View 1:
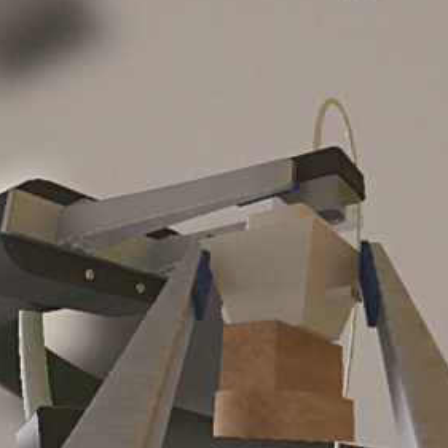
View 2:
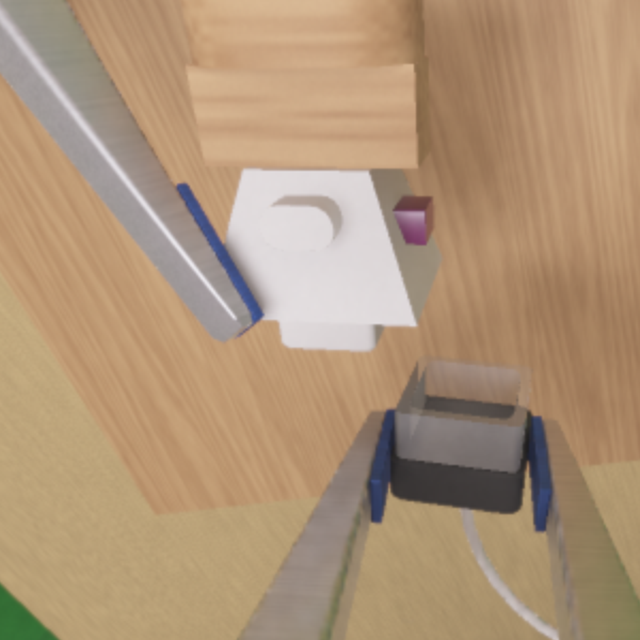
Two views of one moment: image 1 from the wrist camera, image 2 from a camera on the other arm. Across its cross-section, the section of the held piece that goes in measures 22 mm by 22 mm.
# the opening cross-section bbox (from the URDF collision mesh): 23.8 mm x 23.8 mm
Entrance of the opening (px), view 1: (318, 223)
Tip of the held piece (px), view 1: (289, 220)
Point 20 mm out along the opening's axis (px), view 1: (320, 271)
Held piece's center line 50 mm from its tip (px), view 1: (287, 372)
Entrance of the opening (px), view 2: (467, 388)
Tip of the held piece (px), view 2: (340, 329)
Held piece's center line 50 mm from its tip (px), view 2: (315, 100)
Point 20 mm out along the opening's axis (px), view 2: (471, 309)
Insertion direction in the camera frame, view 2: [-0.03, 0.85, 0.52]
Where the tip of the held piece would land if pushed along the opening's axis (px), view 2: (342, 368)
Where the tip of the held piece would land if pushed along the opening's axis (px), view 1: (289, 192)
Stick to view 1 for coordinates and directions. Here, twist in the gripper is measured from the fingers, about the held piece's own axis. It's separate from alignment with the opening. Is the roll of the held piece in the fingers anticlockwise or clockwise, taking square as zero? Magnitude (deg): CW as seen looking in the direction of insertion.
Anticlockwise, 30 degrees
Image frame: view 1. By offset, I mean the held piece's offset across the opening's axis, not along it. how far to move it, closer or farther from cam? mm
farther, 29.9 mm
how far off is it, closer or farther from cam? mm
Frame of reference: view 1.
closer, 29.9 mm
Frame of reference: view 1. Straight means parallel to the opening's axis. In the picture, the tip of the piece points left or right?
right
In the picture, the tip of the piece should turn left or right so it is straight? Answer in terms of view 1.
left
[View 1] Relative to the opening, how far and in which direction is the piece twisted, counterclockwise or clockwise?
It's twisted 3° counterclockwise.
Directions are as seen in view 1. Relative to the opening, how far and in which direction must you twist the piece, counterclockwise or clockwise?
Twist it 3° clockwise.
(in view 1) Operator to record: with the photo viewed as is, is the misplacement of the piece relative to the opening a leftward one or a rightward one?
Leftward
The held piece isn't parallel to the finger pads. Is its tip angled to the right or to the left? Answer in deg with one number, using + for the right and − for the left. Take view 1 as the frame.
-1
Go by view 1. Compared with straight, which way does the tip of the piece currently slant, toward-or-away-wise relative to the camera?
Away from the camera
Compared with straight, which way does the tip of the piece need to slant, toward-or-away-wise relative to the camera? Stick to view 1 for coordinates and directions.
Toward the camera
